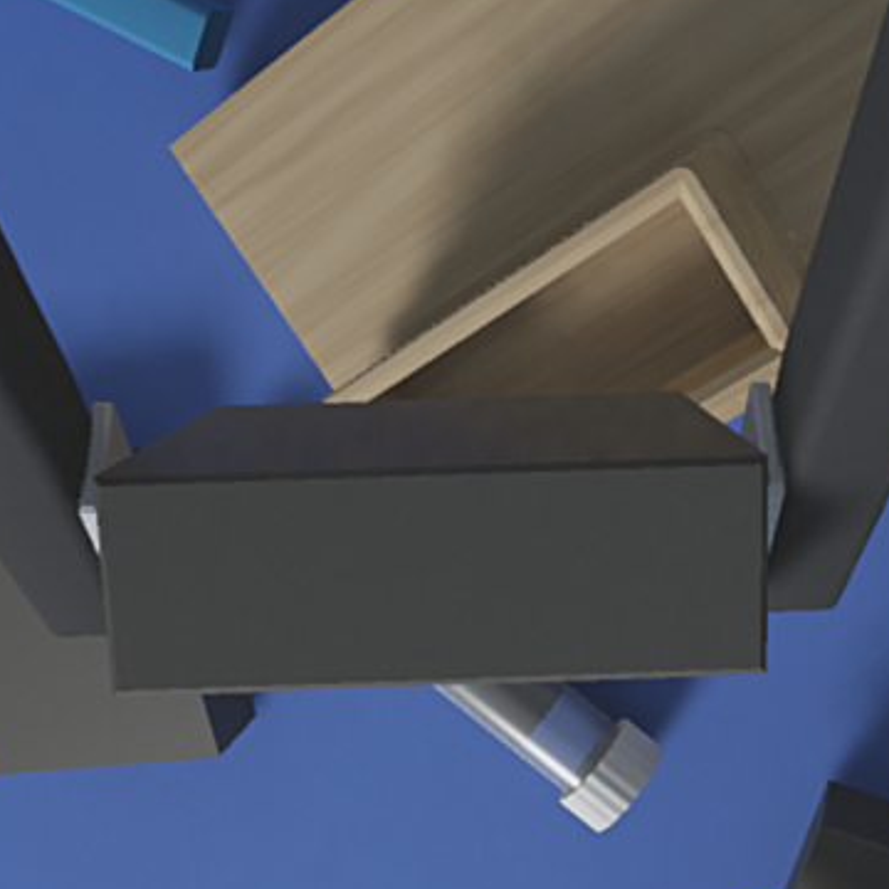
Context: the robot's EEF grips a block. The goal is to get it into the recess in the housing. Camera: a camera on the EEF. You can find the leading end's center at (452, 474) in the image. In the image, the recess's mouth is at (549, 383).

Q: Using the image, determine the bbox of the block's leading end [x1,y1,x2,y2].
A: [224, 396, 674, 552]
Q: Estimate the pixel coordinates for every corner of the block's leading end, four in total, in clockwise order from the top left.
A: (224, 410), (673, 396), (674, 537), (234, 552)
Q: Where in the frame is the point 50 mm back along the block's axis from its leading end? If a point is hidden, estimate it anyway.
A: (440, 555)
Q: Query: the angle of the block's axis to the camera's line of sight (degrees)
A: 8°
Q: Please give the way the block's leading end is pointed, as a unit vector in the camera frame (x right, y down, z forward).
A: [-0.03, -0.22, 0.97]
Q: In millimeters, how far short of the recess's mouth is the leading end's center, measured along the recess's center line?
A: 47 mm
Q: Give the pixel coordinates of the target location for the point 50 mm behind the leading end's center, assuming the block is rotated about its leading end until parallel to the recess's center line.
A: (291, 640)
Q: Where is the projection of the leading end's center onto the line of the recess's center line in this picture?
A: (455, 480)
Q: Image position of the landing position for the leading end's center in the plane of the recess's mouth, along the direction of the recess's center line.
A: (546, 378)
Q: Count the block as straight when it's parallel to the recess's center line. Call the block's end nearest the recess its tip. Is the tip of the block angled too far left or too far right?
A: Too far left
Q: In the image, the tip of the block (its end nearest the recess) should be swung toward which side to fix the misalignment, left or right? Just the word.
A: right
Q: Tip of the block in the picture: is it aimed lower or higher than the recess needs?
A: lower
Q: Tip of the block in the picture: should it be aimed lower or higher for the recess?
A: higher
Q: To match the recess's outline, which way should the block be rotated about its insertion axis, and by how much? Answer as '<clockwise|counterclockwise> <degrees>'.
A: counterclockwise 32
